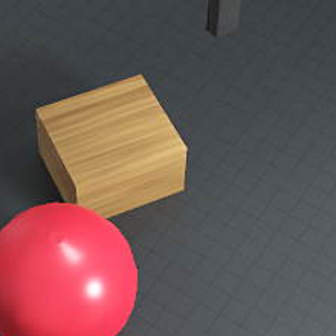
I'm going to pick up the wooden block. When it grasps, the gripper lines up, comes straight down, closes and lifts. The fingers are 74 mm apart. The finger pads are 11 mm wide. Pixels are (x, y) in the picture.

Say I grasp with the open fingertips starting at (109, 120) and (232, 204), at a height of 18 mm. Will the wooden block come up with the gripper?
No
